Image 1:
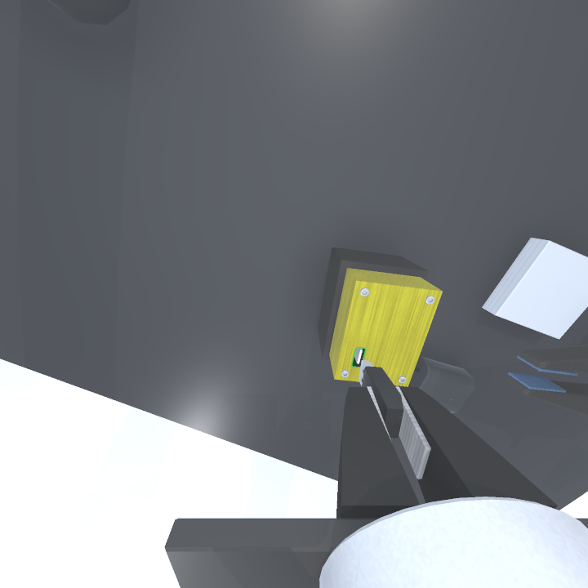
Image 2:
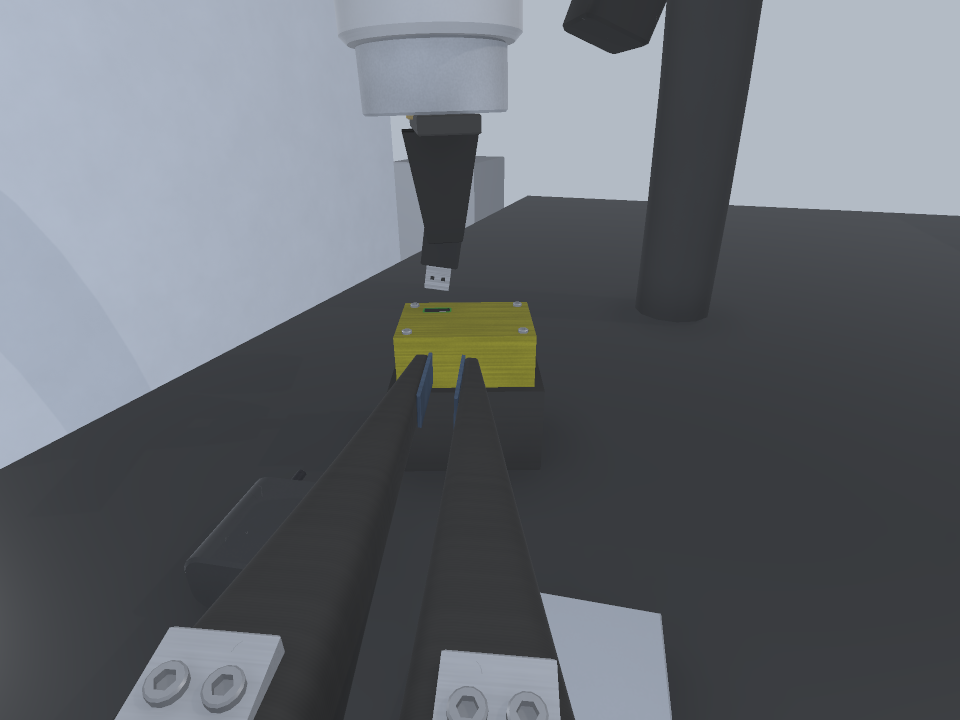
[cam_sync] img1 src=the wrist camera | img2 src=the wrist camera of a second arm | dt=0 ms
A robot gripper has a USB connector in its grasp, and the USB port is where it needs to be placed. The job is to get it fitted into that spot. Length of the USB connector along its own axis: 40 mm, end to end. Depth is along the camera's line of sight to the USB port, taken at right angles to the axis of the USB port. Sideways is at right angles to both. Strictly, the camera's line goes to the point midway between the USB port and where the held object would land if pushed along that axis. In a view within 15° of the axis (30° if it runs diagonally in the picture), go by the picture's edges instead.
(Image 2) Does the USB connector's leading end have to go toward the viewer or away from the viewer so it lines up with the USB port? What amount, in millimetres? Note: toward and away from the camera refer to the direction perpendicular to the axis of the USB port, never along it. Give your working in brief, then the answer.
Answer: Image 2: leading end at (436, 288), USB port at (437, 310)
Image 1: leading end at (363, 370), USB port at (358, 357)
Let g be the gap along the axis, d the offset away from image 2's camera, and s the offset to the right in image 2
s ≈ 0.1 mm
In image 2 it looks 10.8 mm out along the axis: 0.94 g + 0.34 d = 10.8
In image 1 it looks 0.3 mm across the axis (right is positive): -0.91 d + 0.43 s = 0.3
Solving: g = 11.6 mm, d = -0.3 mm
=> away, 0.3 mm

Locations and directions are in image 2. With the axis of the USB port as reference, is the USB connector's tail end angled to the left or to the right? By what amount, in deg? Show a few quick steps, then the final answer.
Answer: Leading end at (436, 288)
20 mm back along its center line: (441, 248)
If it were straight, that would be at (434, 248)
The difference has a component of 6.6 px to the right
At about 2.09 px/mm, that's 6.6 / 2.09 = 3.2 mm
Its tail end leans asin(3.2 / 20) = 9° that way, so its leading end points to the left
=> right, 9 deg

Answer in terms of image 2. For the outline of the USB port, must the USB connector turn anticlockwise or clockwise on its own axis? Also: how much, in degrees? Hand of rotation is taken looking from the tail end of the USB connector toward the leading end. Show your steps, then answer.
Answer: Across its leading end, its midline runs from (424, 286) to (448, 289)
Matched to the USB port, that would run from (424, 286) to (448, 290)
So it's rolled about 2° anticlockwise
=> clockwise, 2 deg
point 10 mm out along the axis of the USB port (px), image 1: (362, 368)
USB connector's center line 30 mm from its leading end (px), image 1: (384, 406)
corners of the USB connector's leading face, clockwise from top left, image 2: (424, 285), (448, 288), (448, 291), (424, 288)
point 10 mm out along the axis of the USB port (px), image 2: (436, 291)
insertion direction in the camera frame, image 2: [0.01, 0.90, 0.43]
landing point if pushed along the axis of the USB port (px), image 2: (437, 310)
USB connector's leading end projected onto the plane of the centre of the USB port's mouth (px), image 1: (359, 357)

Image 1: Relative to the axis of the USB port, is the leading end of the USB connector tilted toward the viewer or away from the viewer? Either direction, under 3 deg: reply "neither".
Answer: away

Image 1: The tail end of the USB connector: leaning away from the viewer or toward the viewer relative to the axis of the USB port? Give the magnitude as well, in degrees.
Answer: toward, 8 deg

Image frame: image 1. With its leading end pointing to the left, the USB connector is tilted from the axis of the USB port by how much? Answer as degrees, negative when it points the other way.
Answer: 4

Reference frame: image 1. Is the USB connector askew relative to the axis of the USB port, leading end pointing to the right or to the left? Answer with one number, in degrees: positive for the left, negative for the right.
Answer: 4
